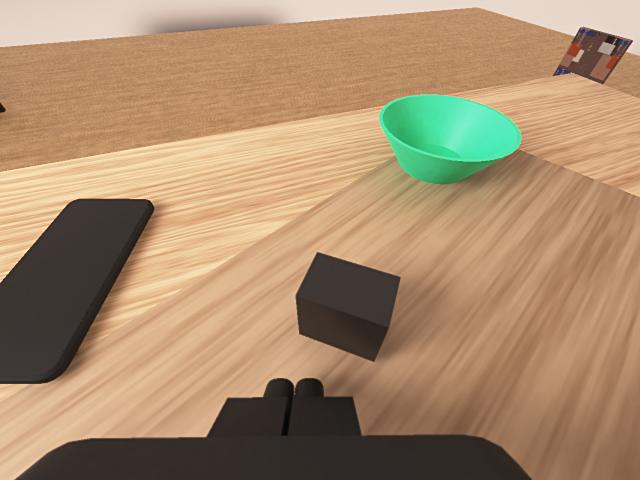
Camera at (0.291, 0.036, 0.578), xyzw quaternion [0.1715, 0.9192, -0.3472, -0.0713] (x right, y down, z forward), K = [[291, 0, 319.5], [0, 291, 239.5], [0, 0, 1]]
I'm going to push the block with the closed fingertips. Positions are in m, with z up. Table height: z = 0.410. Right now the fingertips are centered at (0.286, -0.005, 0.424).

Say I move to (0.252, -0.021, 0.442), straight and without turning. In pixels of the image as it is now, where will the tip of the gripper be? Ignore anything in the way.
(346, 319)

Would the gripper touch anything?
Yes.

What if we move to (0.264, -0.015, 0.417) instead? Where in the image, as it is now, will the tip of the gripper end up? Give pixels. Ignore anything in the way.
(328, 357)
